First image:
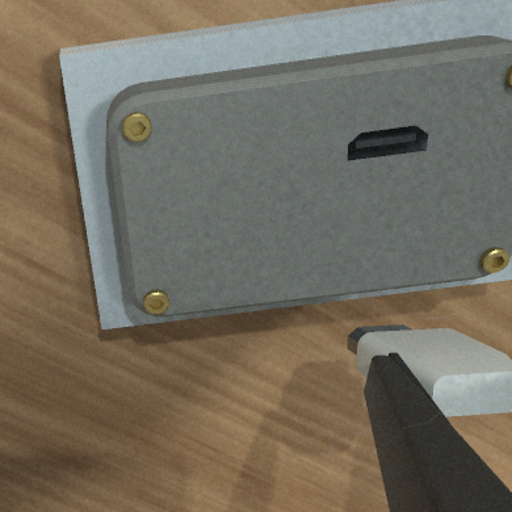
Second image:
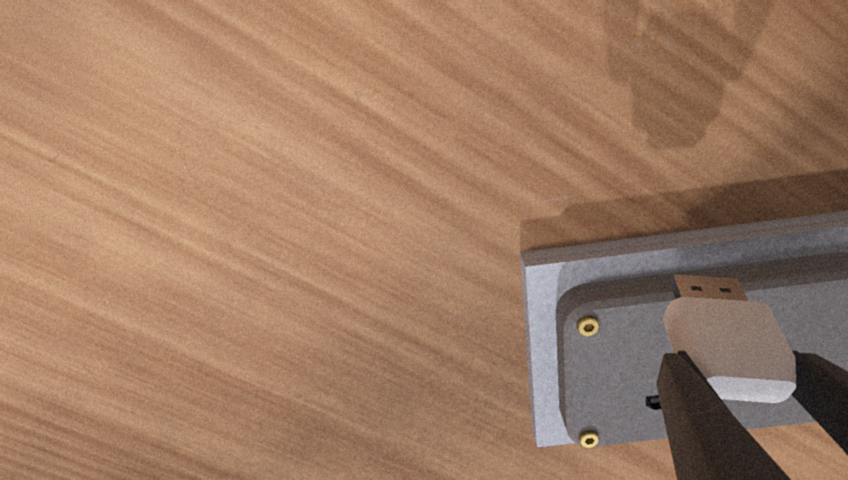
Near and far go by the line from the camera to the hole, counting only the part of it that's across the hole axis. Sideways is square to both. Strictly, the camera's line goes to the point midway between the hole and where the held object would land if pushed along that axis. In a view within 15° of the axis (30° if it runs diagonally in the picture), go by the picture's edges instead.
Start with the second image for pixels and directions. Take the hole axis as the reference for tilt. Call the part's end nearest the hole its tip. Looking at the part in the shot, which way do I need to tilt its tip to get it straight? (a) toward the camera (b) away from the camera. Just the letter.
b

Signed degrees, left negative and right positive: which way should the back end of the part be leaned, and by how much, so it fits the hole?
+14.9°

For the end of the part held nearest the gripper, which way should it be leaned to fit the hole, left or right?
right

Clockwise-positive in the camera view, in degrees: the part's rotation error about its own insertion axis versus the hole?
8.3°

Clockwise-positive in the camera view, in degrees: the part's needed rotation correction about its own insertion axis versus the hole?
-8.3°

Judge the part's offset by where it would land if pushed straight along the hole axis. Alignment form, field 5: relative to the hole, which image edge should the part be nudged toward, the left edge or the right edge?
Left edge

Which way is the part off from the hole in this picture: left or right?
right

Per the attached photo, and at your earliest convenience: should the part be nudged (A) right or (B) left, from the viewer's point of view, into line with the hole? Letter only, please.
B

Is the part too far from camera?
No

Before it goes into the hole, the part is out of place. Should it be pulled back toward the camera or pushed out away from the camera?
Pushed out

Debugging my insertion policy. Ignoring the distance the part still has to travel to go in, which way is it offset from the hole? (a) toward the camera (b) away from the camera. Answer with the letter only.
a
